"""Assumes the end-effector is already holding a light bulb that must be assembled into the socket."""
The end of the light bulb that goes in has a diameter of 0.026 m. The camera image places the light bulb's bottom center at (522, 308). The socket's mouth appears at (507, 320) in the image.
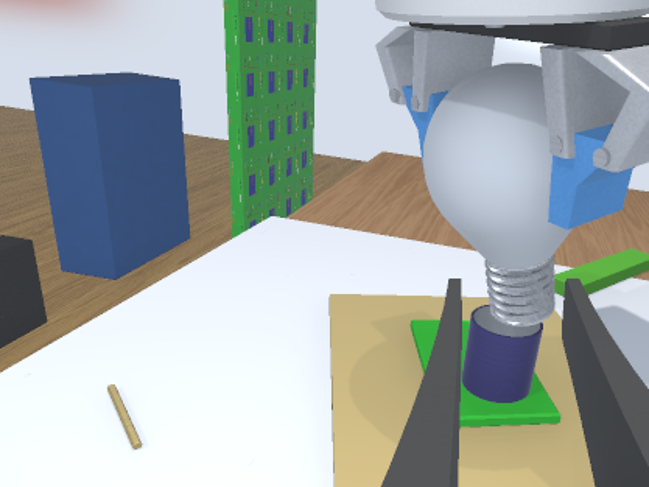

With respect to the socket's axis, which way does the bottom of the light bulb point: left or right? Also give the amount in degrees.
right, 12°

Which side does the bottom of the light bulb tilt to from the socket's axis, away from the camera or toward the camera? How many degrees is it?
away, 11°

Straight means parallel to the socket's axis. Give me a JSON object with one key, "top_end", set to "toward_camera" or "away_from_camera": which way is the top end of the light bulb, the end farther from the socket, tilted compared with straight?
{"top_end": "toward_camera"}

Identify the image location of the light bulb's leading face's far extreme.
(524, 291)

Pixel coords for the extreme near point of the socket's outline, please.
(503, 335)

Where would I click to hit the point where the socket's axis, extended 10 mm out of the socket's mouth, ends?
(511, 297)

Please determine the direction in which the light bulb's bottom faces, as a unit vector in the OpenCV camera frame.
[0.11, 0.84, 0.53]

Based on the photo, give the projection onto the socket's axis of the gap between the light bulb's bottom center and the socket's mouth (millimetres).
6.6 mm

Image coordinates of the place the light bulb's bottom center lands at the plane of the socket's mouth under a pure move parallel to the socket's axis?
(519, 323)

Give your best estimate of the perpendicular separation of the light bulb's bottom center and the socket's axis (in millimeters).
5.1 mm
